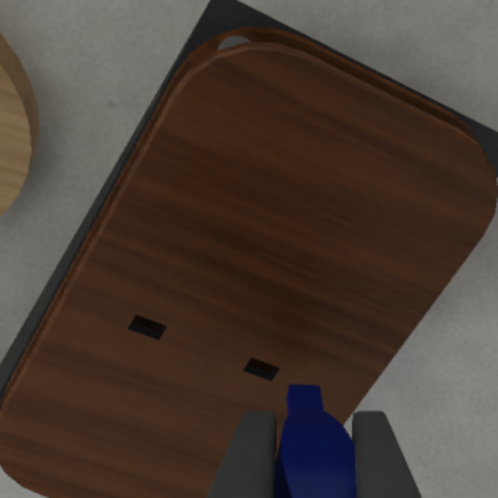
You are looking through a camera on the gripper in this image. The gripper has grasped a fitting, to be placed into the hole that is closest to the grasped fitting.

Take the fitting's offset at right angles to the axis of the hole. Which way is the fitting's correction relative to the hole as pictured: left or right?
Left
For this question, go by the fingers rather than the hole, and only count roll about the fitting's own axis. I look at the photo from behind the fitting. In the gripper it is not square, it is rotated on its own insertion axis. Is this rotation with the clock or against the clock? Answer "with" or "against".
with
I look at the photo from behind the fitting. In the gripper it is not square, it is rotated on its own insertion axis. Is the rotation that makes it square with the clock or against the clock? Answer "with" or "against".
against
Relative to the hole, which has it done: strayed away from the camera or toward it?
away
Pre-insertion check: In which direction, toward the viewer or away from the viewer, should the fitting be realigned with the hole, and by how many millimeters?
Toward the viewer, 2 mm
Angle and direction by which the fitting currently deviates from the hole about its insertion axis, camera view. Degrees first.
20° counterclockwise
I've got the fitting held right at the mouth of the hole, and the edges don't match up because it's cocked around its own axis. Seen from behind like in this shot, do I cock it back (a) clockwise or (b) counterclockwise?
a
